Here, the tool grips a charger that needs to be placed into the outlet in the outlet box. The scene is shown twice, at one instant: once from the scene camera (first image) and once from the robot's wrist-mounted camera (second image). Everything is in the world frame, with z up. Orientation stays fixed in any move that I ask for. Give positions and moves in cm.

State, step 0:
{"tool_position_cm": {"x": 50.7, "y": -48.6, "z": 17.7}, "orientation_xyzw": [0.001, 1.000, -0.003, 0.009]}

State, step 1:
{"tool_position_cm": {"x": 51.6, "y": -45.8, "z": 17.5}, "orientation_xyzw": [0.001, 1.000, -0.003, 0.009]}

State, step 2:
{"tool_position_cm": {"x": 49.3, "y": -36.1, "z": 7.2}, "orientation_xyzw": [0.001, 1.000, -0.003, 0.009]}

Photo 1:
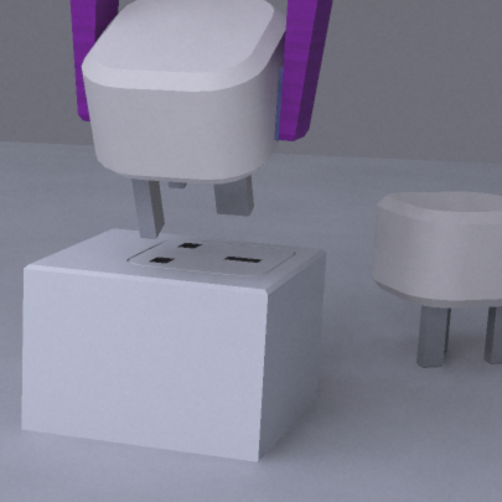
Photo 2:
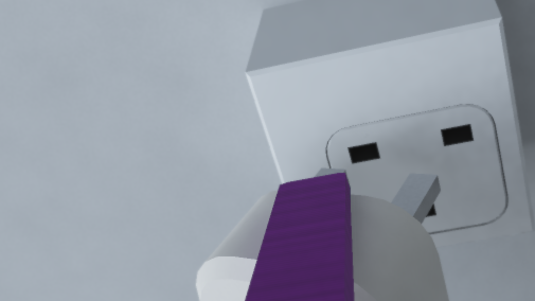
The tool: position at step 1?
{"x": 51.6, "y": -45.8, "z": 17.5}
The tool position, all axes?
{"x": 49.3, "y": -36.1, "z": 7.2}
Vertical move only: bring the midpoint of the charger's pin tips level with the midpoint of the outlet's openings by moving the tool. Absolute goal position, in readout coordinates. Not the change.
{"x": 49.3, "y": -36.1, "z": 6.0}
